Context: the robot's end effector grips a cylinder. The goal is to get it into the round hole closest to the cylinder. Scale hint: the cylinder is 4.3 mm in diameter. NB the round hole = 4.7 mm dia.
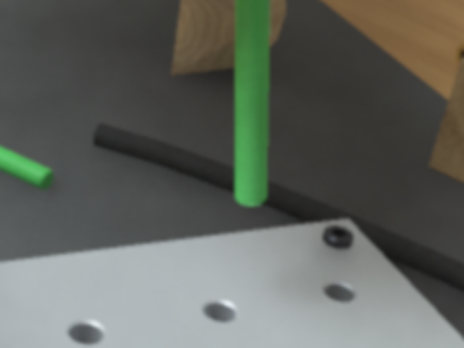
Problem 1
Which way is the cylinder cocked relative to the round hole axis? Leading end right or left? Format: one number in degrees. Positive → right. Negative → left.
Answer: 10
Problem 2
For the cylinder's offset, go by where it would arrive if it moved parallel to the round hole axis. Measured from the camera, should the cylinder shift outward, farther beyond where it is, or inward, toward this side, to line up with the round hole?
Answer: Inward
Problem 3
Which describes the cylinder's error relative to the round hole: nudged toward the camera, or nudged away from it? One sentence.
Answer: It's nudged away from the camera.
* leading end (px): (250, 198)
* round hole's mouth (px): (220, 310)
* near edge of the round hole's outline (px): (218, 320)
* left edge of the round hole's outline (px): (204, 307)
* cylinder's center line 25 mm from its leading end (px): (252, 24)
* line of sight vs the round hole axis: 54°
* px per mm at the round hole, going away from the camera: 4.1
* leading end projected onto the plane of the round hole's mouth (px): (229, 299)
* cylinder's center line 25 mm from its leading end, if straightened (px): (286, 27)
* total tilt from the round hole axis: 10°
